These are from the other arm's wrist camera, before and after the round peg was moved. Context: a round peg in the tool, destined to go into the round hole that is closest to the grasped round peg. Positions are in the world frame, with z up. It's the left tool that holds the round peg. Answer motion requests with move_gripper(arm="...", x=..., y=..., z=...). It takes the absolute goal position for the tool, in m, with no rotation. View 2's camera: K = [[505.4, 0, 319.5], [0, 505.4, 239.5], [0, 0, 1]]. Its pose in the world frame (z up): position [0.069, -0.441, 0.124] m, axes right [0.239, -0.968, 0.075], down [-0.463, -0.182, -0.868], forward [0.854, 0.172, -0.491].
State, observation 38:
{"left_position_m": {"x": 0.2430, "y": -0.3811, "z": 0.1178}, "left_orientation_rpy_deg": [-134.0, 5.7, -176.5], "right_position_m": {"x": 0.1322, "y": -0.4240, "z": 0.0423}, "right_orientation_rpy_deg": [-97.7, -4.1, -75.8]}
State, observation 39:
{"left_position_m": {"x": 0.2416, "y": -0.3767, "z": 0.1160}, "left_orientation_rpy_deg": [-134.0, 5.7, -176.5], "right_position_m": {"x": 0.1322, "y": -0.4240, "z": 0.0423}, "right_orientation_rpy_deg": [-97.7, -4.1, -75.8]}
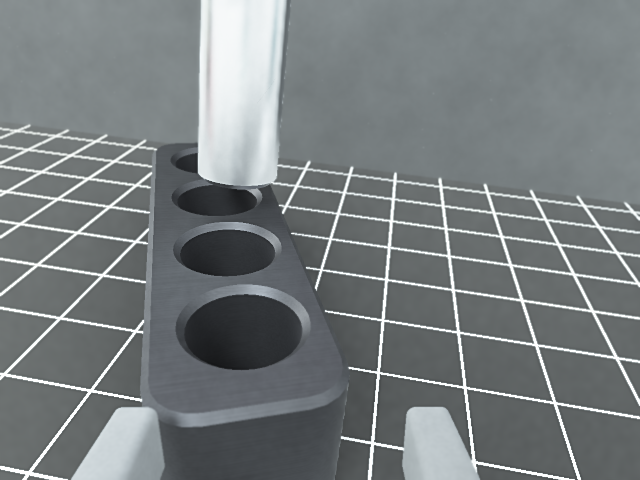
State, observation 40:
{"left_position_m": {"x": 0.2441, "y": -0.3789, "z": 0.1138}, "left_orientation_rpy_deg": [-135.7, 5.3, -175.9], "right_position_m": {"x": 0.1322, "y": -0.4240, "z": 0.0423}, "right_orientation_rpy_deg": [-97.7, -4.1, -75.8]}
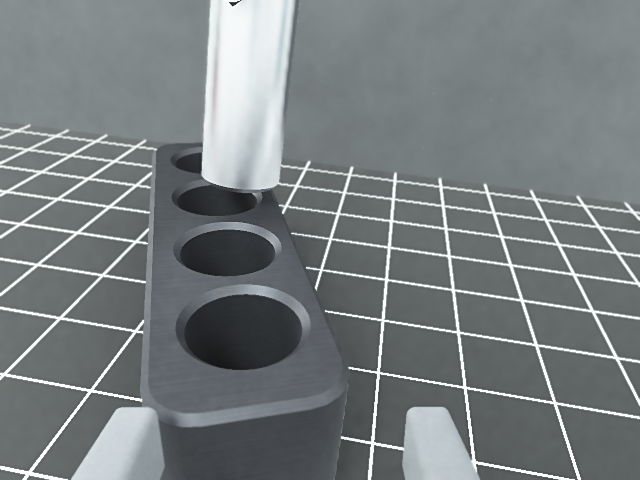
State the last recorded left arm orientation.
[-135.7, 5.3, -175.9]
